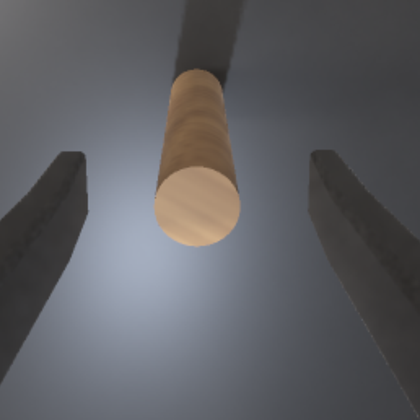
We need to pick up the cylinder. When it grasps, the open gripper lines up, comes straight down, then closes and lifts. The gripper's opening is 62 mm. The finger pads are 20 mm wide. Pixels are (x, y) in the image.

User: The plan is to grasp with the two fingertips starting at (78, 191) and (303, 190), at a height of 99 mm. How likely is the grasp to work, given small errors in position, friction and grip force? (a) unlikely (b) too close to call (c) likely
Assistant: c
